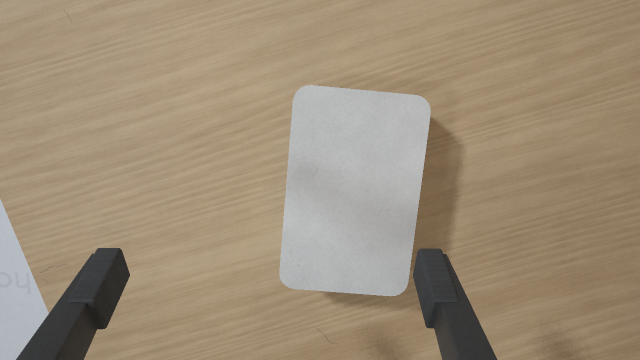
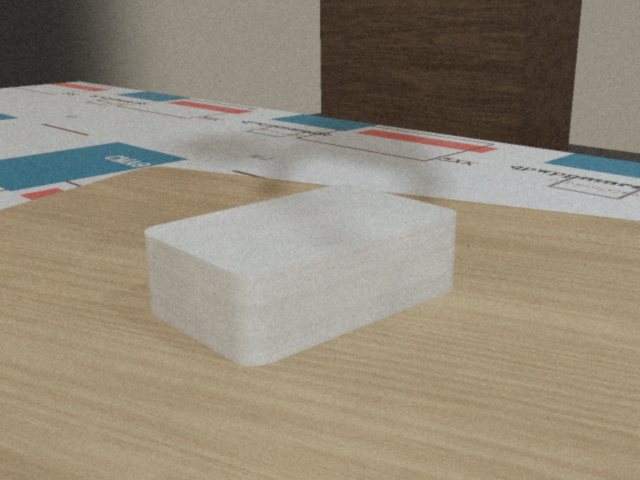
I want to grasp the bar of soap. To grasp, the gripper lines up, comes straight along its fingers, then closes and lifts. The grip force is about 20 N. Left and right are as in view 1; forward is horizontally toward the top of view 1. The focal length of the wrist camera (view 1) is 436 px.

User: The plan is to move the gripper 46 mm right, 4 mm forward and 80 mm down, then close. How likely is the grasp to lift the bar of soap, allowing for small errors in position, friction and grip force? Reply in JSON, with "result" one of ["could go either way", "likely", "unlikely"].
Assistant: {"result": "unlikely"}

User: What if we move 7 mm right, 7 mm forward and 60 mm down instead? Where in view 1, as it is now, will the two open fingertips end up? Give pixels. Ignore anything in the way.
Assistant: [204, 192] and [397, 193]

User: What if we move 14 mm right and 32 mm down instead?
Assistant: [205, 227] and [432, 228]

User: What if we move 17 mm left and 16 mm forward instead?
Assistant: [56, 203] and [353, 205]

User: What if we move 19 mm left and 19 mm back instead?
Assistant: [63, 327] and [345, 326]

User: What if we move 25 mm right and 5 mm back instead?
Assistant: [219, 278] and [502, 279]

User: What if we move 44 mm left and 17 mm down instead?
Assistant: [4, 243] and [260, 243]
